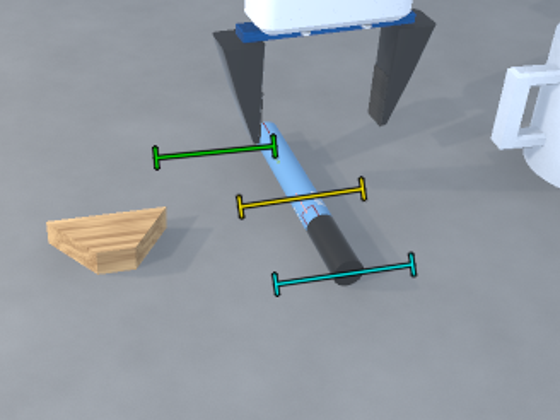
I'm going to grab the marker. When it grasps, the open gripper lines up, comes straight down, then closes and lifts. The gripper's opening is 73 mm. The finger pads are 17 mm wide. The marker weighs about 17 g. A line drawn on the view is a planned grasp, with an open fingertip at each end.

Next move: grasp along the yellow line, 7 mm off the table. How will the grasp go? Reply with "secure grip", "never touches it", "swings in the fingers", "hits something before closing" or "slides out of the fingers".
secure grip
